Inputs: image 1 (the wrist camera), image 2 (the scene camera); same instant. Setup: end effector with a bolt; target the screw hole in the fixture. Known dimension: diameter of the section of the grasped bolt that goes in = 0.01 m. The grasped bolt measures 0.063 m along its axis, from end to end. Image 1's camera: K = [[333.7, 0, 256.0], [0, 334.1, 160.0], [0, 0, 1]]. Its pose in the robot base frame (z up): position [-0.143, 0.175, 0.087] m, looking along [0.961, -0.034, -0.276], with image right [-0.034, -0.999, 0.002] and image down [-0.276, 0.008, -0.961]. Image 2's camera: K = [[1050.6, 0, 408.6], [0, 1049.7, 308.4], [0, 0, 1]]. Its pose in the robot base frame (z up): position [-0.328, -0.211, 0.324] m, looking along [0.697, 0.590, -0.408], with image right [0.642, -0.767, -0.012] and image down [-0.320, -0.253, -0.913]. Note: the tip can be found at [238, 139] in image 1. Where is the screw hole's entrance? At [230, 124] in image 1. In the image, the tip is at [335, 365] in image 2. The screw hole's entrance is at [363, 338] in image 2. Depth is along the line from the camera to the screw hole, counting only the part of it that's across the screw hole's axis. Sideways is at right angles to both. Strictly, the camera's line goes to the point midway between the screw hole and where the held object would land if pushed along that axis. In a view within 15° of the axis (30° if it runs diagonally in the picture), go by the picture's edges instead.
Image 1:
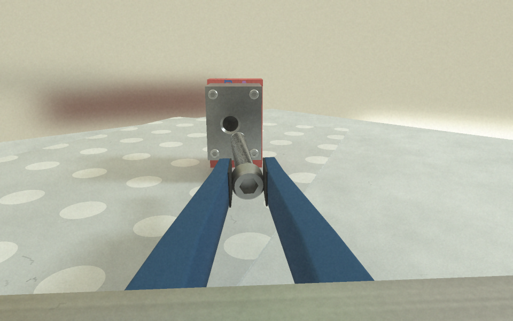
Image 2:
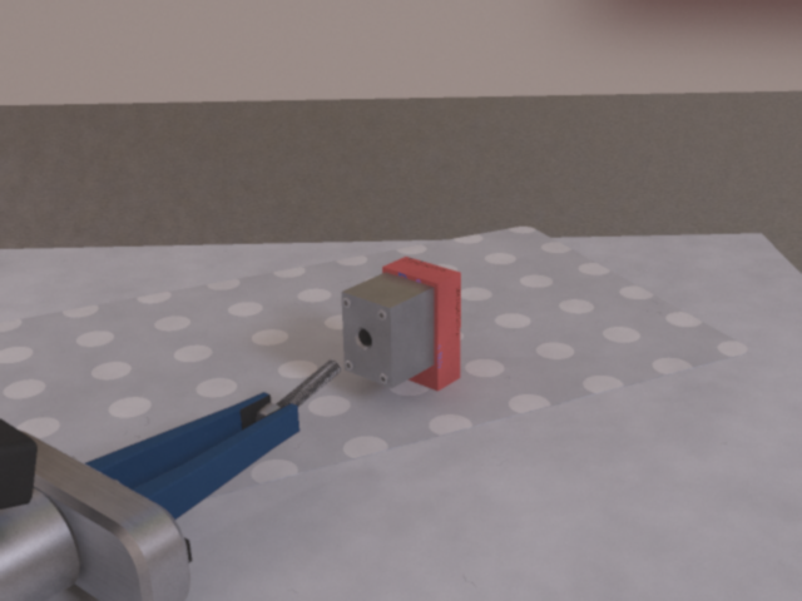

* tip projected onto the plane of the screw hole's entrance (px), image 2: [370, 347]
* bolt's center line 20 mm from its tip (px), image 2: [314, 383]
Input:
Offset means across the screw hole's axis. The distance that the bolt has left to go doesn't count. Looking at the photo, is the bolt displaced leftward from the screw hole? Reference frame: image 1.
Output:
No
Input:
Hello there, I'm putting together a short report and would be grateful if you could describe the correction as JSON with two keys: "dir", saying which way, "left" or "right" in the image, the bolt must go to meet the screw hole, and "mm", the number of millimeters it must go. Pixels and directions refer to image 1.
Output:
{"dir": "left", "mm": 6.0}
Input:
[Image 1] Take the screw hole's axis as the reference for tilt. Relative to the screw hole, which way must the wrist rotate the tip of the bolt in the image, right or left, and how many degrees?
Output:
Right, 6 degrees
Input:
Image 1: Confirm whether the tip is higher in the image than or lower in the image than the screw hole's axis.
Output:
lower
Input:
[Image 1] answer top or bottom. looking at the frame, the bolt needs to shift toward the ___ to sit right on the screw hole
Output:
top
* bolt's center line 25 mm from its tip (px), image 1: [241, 154]
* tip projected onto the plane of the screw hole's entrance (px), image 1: [238, 129]
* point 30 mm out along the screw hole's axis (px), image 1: [228, 132]
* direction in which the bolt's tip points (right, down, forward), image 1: [-0.13, -0.40, 0.91]
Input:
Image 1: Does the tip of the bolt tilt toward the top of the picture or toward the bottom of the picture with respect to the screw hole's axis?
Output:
up
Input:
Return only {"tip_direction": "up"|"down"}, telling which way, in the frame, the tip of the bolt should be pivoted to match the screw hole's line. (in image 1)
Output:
{"tip_direction": "down"}
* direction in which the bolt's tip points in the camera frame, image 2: [0.56, -0.47, 0.69]
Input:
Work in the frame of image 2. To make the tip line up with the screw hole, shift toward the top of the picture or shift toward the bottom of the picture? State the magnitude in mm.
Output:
6.9 mm up
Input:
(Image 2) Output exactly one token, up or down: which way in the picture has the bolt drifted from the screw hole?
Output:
down
